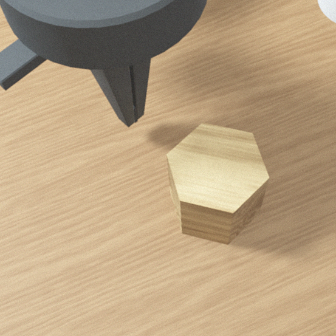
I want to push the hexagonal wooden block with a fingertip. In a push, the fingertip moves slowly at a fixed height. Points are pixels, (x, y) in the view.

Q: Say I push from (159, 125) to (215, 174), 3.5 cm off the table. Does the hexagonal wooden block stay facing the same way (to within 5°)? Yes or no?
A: Yes
